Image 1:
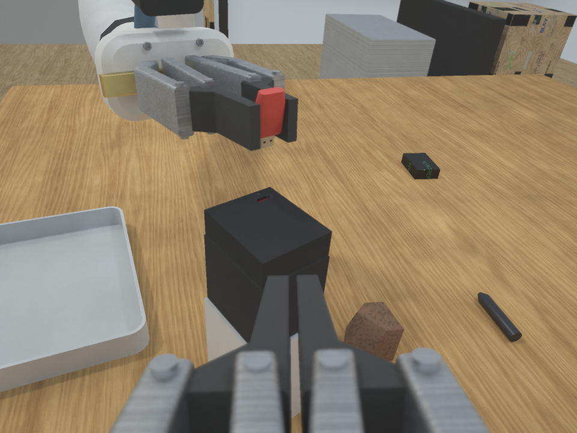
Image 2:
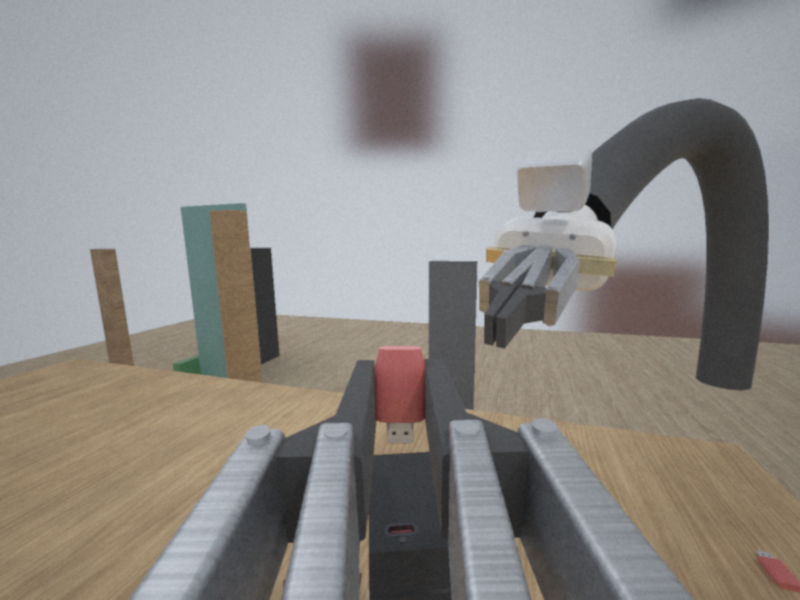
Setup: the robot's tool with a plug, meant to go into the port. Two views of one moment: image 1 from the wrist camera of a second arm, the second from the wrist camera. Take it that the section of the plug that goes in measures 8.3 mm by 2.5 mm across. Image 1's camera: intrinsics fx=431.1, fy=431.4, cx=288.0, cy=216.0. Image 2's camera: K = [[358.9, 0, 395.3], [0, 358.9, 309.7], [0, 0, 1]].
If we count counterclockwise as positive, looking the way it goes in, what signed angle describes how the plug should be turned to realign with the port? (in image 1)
4°

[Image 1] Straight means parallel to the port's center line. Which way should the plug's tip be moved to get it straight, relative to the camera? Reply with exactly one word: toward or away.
toward

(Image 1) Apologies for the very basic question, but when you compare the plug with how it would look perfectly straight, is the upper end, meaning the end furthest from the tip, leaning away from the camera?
No

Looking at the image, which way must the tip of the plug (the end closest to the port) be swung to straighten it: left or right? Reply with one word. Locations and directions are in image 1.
right

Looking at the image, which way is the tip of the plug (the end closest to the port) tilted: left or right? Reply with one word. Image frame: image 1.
left
